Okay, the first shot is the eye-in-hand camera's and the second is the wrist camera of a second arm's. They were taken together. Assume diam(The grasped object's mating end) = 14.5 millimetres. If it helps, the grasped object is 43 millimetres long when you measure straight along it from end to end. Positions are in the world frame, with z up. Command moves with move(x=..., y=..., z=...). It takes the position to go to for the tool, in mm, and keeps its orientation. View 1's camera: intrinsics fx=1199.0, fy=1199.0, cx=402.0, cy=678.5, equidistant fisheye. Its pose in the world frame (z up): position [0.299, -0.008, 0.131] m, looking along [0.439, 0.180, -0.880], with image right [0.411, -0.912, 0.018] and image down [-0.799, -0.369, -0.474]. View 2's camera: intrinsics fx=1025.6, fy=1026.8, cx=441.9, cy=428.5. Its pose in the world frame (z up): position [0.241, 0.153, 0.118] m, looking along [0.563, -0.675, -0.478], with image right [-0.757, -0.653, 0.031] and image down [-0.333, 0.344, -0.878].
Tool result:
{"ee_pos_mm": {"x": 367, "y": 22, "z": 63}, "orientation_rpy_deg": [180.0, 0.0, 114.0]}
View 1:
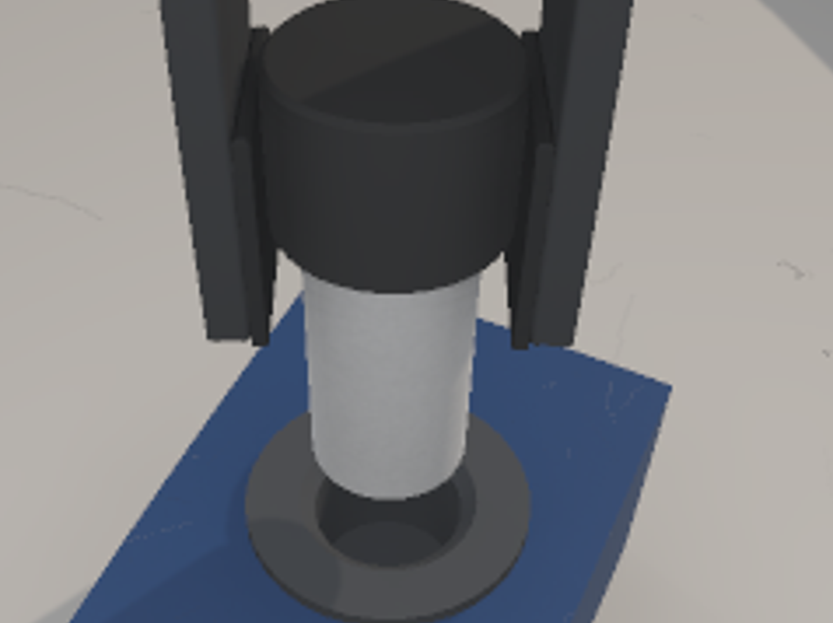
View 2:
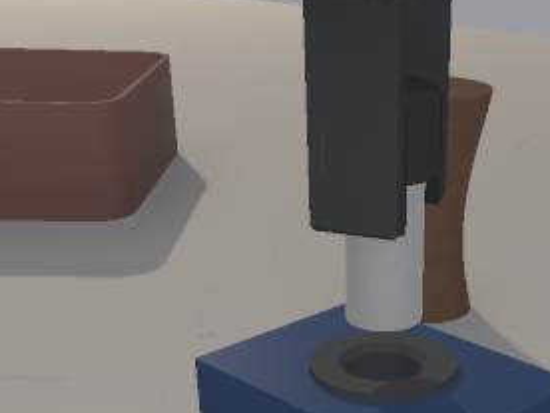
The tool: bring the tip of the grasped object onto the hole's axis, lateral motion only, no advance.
move(x=367, y=22, z=63)
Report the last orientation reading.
[180.0, 0.0, 114.0]
